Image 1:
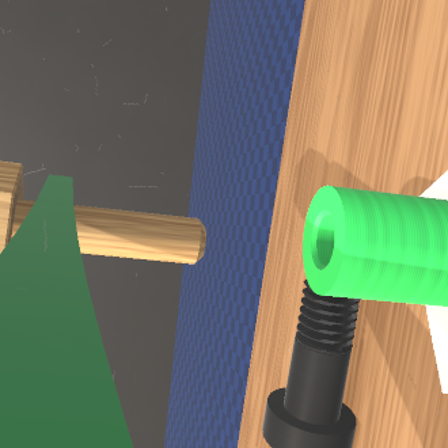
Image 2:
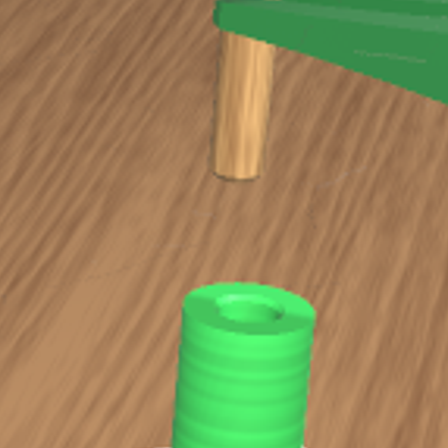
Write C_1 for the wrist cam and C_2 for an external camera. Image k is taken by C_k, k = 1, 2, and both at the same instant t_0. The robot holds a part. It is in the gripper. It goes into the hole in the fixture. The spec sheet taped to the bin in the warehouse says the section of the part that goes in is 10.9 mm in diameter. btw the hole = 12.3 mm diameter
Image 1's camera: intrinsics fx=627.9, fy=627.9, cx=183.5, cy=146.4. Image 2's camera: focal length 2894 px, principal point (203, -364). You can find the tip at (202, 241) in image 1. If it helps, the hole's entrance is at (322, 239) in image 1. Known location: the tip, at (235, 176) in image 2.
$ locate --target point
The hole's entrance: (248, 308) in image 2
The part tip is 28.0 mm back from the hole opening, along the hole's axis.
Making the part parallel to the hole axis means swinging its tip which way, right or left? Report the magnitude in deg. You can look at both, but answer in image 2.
0°
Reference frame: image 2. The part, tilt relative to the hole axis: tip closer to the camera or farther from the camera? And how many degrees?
0°
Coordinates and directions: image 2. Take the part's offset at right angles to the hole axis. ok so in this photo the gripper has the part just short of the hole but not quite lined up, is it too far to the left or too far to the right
too far to the left
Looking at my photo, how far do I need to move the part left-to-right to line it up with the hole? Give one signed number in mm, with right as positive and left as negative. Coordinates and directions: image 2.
+4.8 mm
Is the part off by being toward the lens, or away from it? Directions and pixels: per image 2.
Toward the lens, 3.9 mm.
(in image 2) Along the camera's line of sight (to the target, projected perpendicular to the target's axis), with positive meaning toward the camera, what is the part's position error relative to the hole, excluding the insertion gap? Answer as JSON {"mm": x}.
{"mm": 3.9}
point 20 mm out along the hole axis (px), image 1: (241, 230)
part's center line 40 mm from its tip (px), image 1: (32, 224)
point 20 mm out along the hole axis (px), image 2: (257, 211)
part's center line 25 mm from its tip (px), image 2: (246, 52)
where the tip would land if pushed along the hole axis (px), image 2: (223, 313)
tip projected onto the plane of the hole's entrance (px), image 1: (313, 253)
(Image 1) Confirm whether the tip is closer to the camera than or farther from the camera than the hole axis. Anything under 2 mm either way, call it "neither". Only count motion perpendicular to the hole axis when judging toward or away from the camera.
farther
